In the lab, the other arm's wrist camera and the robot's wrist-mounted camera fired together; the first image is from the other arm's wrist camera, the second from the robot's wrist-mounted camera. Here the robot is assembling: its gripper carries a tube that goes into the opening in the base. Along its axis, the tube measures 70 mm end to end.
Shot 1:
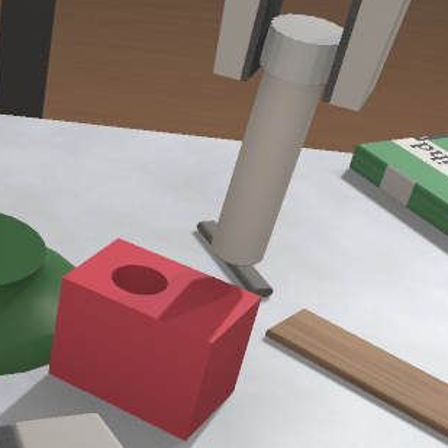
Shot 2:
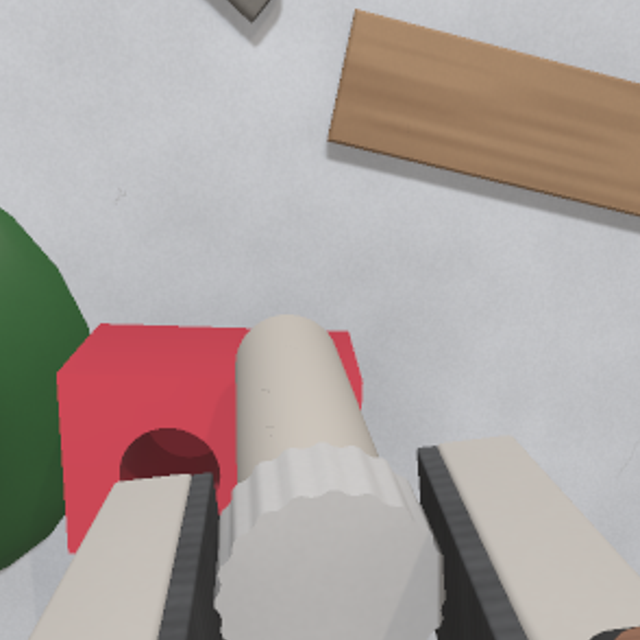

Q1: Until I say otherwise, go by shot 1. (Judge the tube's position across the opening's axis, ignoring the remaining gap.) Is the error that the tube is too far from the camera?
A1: Yes

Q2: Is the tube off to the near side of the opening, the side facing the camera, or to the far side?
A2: far

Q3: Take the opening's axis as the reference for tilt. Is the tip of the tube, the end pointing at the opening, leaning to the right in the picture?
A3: No

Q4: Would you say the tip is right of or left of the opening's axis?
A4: Right

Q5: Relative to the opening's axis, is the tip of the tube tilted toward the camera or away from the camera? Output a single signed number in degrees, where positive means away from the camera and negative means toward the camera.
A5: 2

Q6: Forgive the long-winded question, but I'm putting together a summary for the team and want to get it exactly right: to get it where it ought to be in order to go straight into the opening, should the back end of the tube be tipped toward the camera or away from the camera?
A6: Away
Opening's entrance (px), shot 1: (139, 279)
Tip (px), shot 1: (236, 253)
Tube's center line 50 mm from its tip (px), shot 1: (286, 100)
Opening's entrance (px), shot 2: (170, 475)
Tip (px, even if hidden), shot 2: (287, 363)
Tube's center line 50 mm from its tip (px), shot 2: (313, 499)
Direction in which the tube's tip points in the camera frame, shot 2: [-0.11, -0.37, 0.92]
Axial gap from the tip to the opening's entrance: 7.8 mm
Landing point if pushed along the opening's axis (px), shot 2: (286, 351)
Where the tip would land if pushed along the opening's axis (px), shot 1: (230, 274)
